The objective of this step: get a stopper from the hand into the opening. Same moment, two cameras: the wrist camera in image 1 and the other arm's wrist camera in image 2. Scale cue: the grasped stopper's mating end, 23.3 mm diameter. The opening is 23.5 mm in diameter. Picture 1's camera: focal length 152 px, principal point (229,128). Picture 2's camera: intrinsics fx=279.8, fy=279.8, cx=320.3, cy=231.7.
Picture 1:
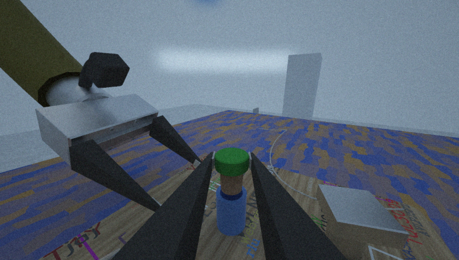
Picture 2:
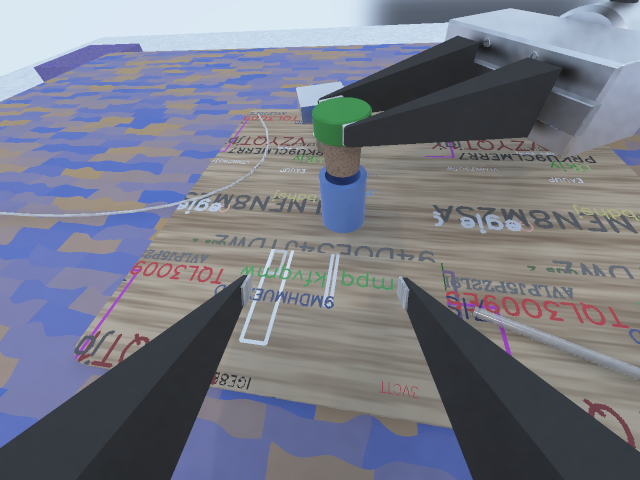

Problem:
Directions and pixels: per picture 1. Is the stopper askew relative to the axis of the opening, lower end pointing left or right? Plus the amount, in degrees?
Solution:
0.0°
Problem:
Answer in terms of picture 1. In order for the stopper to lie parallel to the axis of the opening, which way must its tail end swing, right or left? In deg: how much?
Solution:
0.0°
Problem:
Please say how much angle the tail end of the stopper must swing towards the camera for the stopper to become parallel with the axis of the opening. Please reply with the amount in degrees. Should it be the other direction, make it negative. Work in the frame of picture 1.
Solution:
0.0
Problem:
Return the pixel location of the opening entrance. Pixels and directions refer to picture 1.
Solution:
(231,192)
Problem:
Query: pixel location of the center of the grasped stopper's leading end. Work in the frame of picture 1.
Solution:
(231,187)
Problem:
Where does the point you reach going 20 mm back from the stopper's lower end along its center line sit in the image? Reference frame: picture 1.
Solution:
(231,170)
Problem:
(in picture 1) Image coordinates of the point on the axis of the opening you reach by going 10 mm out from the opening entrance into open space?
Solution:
(231,183)
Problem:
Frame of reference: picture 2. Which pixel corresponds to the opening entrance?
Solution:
(342,174)
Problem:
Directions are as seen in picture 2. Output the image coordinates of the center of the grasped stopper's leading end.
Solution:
(342,167)
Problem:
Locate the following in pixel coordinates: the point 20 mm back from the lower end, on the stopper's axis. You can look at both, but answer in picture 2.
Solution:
(342,138)
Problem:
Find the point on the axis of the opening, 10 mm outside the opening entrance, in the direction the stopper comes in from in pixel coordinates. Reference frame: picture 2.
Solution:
(342,161)
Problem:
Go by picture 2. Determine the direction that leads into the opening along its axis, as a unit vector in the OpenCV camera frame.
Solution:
[0.07, 0.68, 0.73]
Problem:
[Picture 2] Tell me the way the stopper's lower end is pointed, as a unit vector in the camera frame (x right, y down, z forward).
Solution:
[0.07, 0.68, 0.73]
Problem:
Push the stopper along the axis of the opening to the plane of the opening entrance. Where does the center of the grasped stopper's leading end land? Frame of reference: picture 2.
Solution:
(342,174)
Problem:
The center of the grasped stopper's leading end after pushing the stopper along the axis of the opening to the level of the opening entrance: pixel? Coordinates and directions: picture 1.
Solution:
(231,192)
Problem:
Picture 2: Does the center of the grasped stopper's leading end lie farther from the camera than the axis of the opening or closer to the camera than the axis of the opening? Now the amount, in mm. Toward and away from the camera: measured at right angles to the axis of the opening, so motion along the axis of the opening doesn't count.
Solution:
0 mm
